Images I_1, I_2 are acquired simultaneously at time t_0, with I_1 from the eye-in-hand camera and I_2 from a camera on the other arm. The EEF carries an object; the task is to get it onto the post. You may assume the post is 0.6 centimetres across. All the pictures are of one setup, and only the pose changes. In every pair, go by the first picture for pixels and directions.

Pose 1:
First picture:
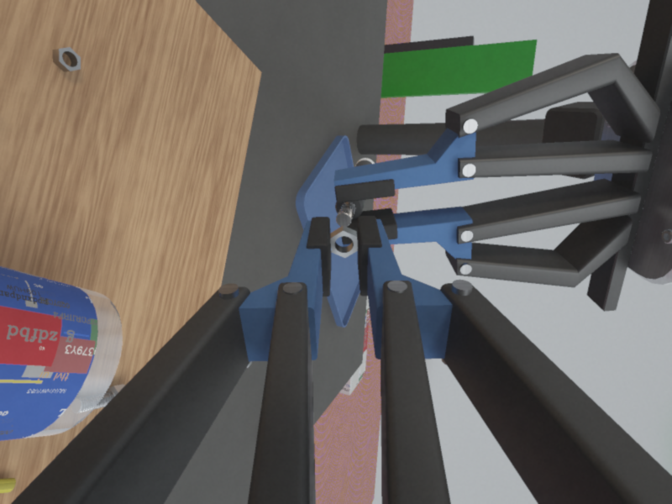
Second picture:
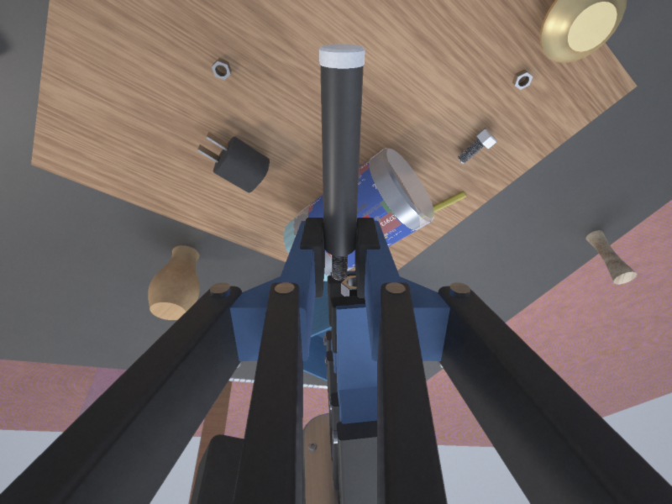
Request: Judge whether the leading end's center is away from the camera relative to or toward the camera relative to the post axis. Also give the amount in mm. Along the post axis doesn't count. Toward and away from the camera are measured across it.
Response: away, 5.5 mm

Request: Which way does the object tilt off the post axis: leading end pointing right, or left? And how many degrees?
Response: left, 9°
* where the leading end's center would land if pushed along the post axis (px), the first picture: (345, 234)

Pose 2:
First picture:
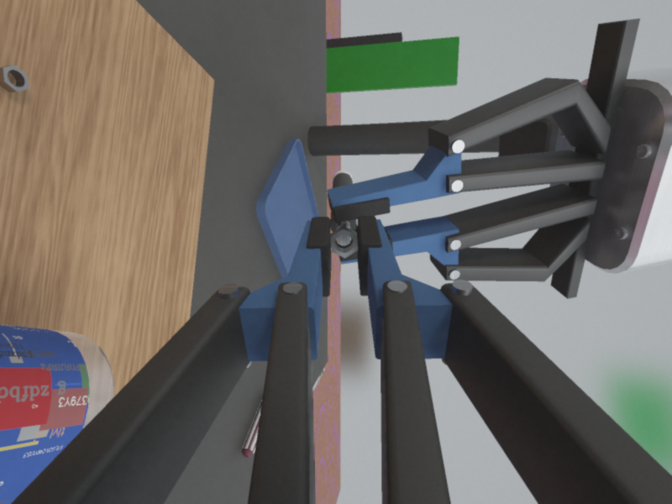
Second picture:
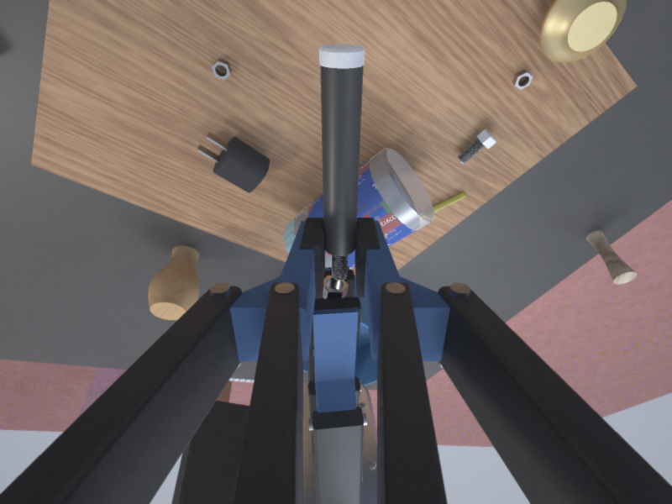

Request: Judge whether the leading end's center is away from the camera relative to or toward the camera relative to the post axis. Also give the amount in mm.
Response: toward, 1.8 mm

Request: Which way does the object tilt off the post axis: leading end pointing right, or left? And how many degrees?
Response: 0°
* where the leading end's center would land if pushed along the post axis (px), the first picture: (343, 235)

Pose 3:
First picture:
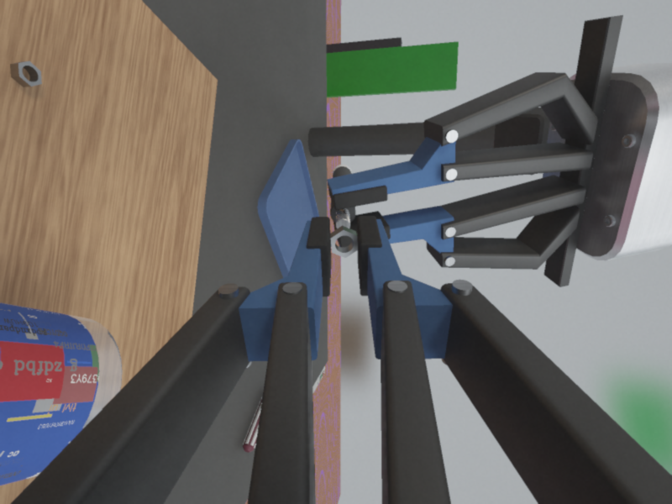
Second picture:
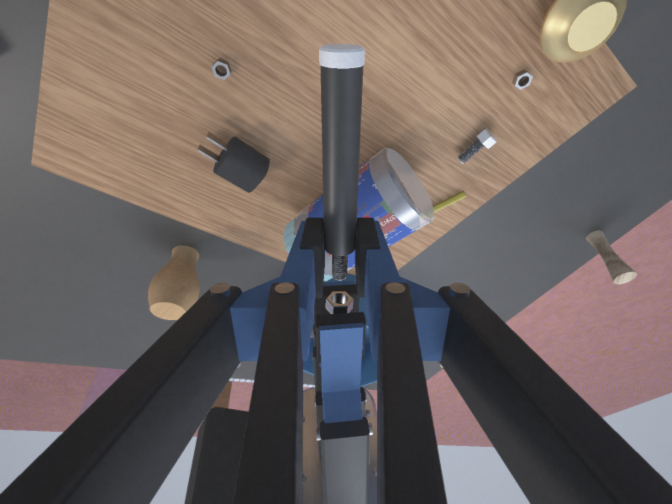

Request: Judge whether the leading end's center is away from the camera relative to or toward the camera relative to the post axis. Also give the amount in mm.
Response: away, 0.2 mm

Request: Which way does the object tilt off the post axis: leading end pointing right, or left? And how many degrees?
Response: left, 5°
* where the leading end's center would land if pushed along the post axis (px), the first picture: (343, 226)

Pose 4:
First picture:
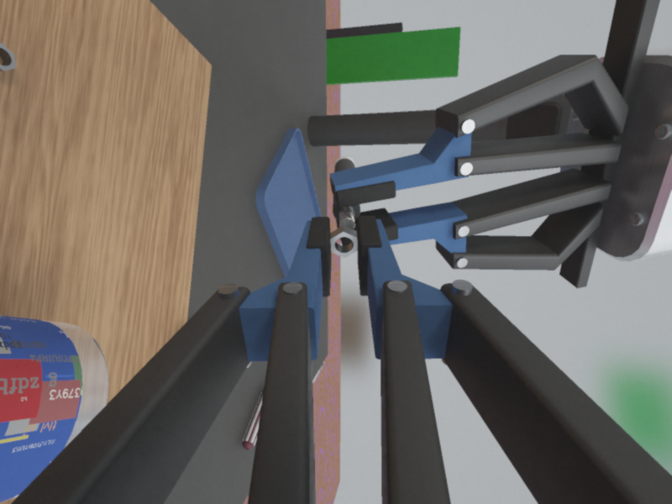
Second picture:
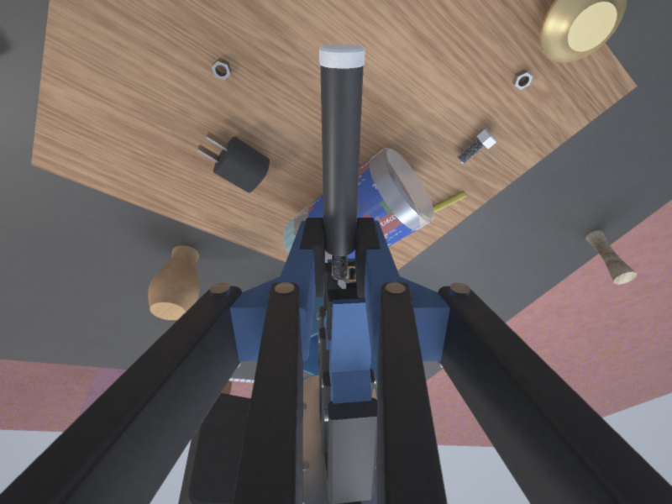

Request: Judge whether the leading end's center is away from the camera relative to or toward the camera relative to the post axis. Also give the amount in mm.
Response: away, 5.0 mm

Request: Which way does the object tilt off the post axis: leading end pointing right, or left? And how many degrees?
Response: 0°
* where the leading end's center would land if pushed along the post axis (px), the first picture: (344, 237)
